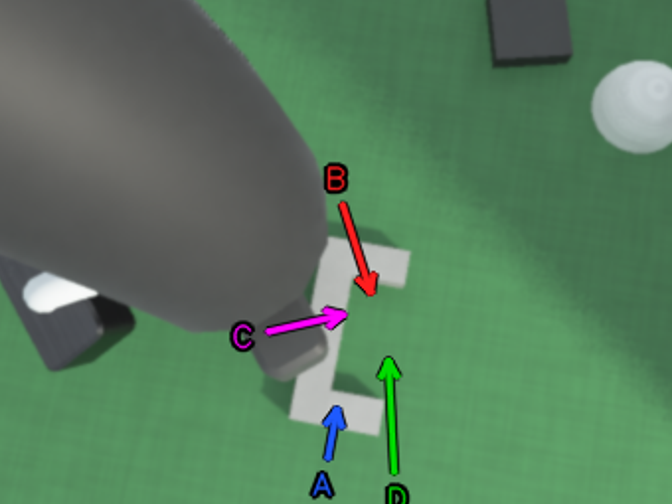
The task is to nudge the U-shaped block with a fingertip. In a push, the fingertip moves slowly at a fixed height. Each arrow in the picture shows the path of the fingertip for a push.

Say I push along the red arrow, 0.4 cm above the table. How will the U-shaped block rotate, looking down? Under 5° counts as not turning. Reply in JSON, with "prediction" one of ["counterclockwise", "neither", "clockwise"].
{"prediction": "clockwise"}
